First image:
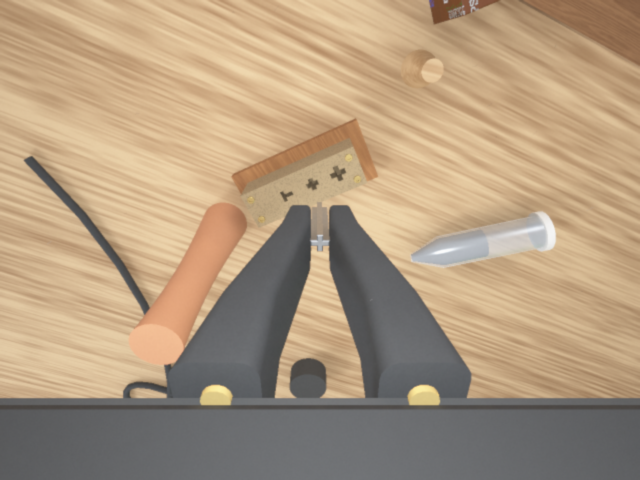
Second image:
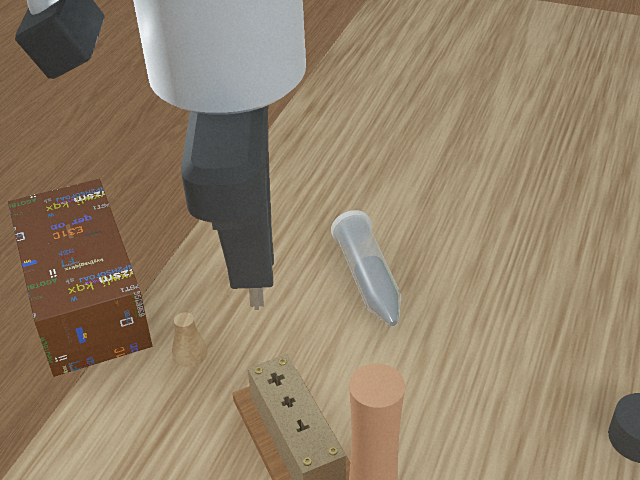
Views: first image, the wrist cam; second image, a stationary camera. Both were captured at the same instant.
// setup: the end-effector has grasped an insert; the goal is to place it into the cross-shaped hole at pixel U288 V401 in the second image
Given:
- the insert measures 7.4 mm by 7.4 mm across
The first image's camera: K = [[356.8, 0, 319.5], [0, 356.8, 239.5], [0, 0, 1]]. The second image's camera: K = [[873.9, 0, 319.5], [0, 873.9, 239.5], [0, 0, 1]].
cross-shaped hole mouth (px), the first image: [312, 184]
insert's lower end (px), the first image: [319, 208]
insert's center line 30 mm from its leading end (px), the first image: [320, 238]
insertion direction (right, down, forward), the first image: [-0.01, -0.45, 0.89]
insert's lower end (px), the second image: [257, 305]
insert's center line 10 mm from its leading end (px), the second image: [256, 292]
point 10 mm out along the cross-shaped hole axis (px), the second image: [287, 391]
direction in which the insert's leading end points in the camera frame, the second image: [0.00, 0.75, 0.66]
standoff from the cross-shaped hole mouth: 79.4 mm
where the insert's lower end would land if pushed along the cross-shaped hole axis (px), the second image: [265, 396]
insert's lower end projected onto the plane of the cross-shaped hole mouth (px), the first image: [318, 164]

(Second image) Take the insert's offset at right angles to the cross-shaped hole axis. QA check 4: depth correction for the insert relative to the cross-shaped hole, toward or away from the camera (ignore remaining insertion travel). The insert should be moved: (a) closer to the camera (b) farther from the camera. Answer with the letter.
a

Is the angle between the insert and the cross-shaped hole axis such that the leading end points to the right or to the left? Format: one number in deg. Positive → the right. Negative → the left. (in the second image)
-1

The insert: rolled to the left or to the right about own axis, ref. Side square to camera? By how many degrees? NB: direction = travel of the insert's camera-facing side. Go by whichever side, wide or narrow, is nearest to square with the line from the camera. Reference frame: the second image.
left, 5°

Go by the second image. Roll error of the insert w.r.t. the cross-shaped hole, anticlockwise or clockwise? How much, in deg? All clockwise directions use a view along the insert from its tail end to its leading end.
clockwise, 24°

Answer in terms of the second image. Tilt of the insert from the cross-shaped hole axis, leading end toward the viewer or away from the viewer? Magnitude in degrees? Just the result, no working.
0°

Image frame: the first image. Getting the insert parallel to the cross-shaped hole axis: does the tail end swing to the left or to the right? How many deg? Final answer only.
0°
